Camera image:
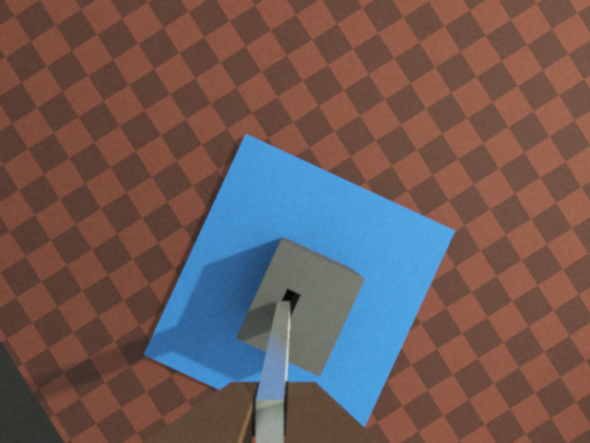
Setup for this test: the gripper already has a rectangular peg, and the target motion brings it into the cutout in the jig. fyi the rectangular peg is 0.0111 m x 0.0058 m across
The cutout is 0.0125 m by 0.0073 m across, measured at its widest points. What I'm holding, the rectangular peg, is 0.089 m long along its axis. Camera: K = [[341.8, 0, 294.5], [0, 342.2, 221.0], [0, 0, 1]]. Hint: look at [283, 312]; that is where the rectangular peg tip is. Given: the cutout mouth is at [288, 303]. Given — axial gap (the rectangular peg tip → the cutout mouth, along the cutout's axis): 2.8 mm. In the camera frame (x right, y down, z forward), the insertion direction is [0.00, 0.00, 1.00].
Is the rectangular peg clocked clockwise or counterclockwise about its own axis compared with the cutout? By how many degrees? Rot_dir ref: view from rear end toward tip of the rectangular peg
24.8° counterclockwise
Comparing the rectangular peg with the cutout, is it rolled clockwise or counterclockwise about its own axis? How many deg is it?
24.8° counterclockwise
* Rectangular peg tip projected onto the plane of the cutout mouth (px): [283, 311]
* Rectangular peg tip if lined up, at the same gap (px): [288, 304]
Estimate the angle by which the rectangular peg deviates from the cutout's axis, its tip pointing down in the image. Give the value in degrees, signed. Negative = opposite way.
0.0
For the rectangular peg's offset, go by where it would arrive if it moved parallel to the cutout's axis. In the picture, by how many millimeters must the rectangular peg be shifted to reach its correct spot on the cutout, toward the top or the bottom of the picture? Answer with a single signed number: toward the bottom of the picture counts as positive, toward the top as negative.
-4 mm
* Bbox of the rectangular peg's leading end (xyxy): [277, 301, 289, 324]
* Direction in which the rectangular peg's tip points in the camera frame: [0.00, 0.00, 1.00]
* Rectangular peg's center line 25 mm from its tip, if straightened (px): [281, 329]
